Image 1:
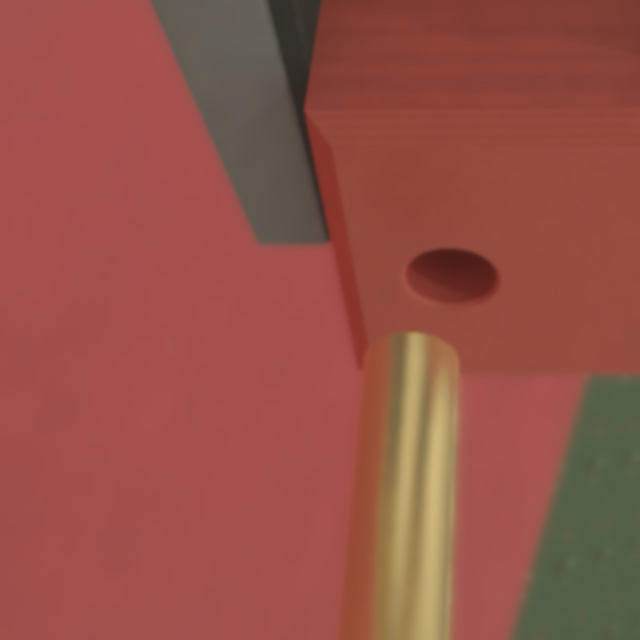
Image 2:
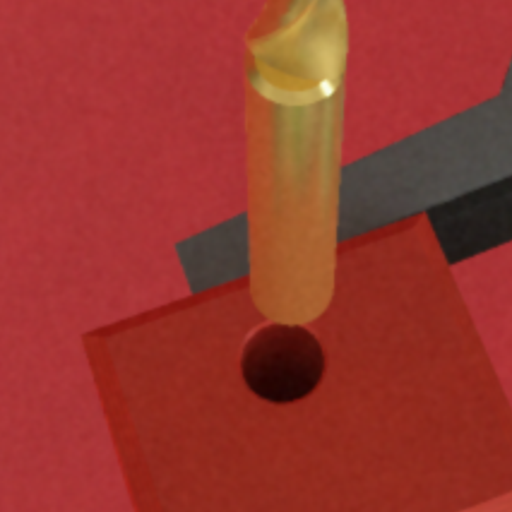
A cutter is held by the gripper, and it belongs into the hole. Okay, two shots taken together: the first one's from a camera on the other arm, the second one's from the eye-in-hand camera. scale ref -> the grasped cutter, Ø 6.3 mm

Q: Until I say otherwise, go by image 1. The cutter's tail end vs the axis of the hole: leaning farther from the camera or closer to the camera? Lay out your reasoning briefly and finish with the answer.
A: If it were straight, the cutter would be seen about 56° from end-on
It's seen about 54° from end-on
Its tail end leans 56 - 54 = 2° closer to the camera, so its leading end points farther from the camera
Answer: closer
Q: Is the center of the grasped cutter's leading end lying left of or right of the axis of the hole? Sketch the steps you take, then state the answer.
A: Leading end at (412, 353), hole at (450, 279)
Gap along the axis ≈ 7.7 mm
Pushed straight in, it lands at (418, 264)
Its miss has a component of 33.4 px left
Scale that way ≈ 14.01 px/mm
Offset = 33.4 / 14.01 = 2.4 mm
Answer: left
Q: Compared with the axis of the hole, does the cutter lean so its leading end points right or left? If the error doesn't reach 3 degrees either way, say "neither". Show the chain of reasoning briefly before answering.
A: Leading end at (412, 353)
10 mm back along its center line: (403, 484)
If it were straight, that would be at (402, 486)
The difference has a component of 1.1 px right
At about 16.13 px/mm, that's 1.1 / 16.13 = 0.1 mm
Its tail end leans asin(0.1 / 10) = 1° that way, so its leading end points left
Answer: neither
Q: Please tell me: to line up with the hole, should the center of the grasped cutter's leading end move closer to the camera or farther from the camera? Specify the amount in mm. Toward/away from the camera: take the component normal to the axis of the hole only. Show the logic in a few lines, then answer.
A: Image 1: leading end at (412, 353), hole at (450, 279)
Image 2: leading end at (291, 289), hole at (282, 360)
Let g be the gap along the axis, d the offset away from image 1's camera, and s the offset to the right in image 1
s ≈ -2.4 mm
In image 1 it looks 5.1 mm out along the axis: 0.79 g + 0.61 d + 0.01 s = 5.1
In image 2 it looks 1.2 mm across the axis (right is positive): -0.99 d + 0.16 s = 1.2
Solving: g = 7.7 mm, d = -1.6 mm
Answer: farther, 1.6 mm
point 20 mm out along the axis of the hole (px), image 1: (438, 534)
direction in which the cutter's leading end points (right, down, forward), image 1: [-0.01, -0.74, 0.67]
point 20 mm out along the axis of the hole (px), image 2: (273, 255)
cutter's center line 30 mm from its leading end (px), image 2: (294, 100)
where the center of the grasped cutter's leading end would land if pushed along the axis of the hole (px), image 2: (294, 328)
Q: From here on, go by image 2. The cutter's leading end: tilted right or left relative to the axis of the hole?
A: left
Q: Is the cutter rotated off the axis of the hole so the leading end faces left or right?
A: left
